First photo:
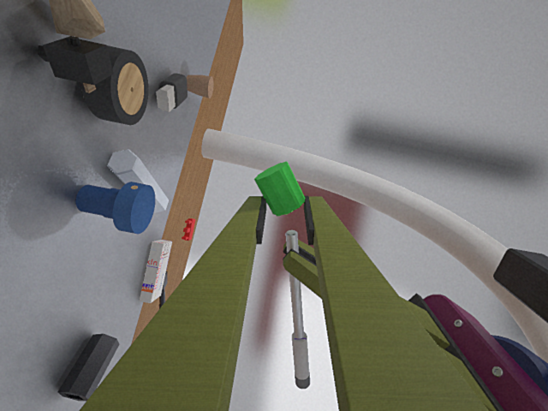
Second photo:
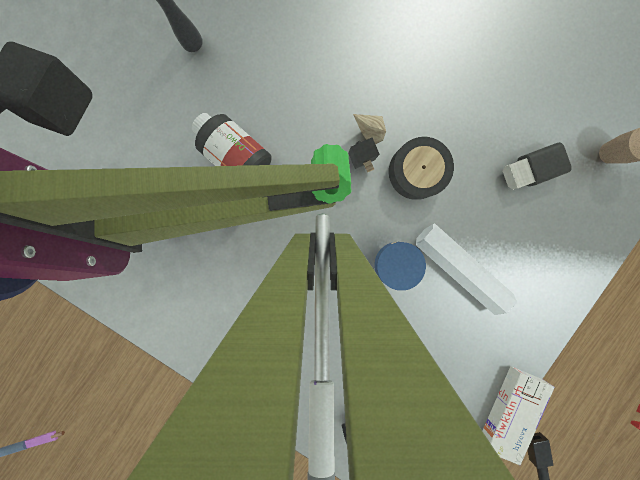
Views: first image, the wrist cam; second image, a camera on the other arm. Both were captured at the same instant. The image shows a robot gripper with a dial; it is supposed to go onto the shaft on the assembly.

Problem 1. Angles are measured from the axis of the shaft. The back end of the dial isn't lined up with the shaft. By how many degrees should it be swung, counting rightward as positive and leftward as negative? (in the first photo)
+21°

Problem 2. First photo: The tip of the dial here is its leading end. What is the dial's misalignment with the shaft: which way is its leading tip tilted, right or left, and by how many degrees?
Right, 21 degrees

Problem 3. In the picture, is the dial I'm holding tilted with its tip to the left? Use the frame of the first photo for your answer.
No

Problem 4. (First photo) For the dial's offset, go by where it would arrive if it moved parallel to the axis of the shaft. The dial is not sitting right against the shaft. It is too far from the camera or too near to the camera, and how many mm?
Too far from the camera, by 4 mm.

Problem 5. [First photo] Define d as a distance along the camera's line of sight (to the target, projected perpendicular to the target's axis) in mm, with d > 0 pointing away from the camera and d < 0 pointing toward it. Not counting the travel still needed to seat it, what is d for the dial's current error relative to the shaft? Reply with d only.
4
